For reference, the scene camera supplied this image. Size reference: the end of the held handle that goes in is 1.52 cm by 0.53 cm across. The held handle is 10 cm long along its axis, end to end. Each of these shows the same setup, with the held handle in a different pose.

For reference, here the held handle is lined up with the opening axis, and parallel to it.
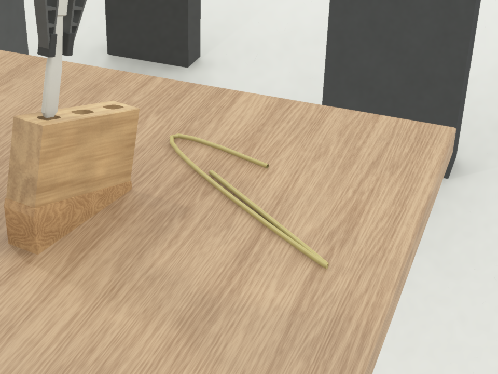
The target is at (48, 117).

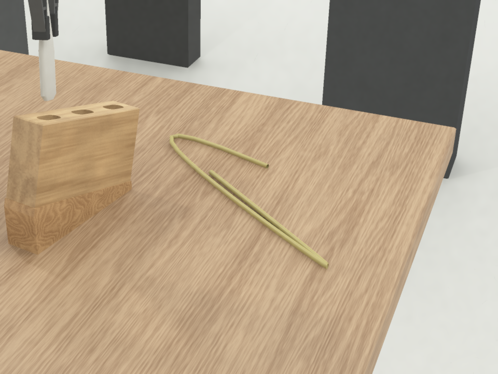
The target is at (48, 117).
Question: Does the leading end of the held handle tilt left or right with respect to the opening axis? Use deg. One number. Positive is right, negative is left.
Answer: 8
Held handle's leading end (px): (48, 99)

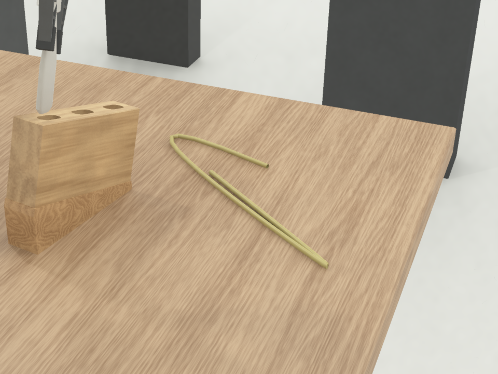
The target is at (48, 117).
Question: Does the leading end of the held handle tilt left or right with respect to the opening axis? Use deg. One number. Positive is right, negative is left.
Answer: 0
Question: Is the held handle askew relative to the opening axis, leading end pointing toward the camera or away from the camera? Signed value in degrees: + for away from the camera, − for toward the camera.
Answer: 10
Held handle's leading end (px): (43, 112)

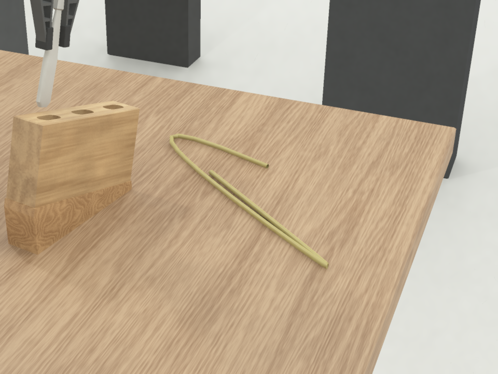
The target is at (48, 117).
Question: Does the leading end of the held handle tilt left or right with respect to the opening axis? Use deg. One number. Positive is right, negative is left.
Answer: -4
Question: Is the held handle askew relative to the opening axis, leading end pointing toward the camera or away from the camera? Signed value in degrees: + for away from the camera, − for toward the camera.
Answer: -5
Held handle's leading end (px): (42, 106)

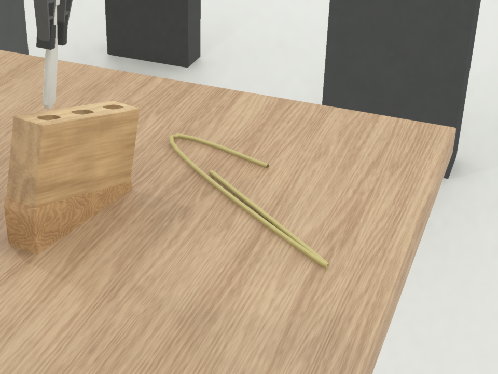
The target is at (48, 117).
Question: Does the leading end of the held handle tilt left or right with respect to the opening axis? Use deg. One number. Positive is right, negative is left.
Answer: 3
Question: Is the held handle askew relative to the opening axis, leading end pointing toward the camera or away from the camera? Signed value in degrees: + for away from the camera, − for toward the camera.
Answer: 3
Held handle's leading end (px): (48, 107)

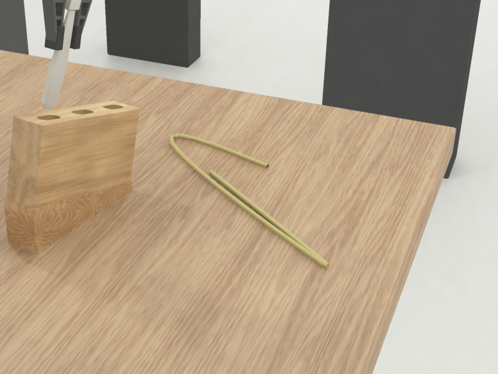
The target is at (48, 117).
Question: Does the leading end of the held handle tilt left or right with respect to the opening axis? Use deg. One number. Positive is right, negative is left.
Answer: -7
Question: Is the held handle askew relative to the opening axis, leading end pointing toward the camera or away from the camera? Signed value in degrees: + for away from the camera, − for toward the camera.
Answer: 6
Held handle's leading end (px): (48, 107)

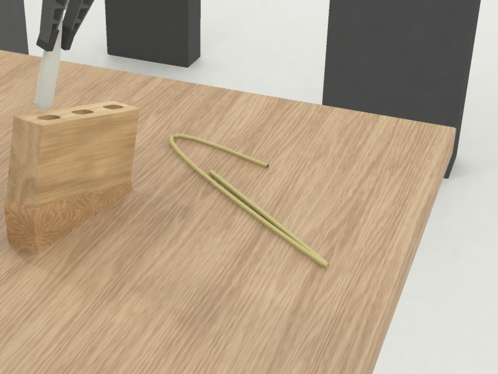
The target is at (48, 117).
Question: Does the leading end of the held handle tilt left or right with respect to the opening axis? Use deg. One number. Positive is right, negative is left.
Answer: -4
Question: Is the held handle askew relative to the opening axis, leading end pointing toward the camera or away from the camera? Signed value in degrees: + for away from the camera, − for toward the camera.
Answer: -5
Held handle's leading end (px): (42, 109)

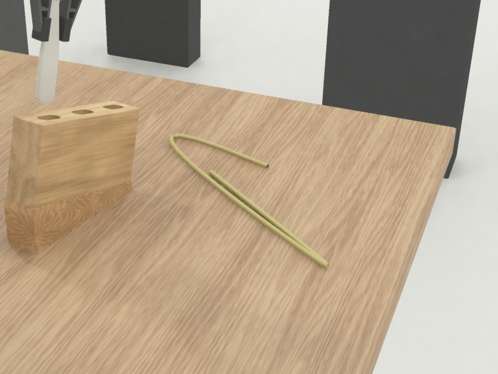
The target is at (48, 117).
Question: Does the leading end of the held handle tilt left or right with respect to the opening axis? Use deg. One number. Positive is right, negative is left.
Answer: 0
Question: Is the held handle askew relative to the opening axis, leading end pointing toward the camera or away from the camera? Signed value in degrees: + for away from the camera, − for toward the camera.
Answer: -1
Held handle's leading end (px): (44, 102)
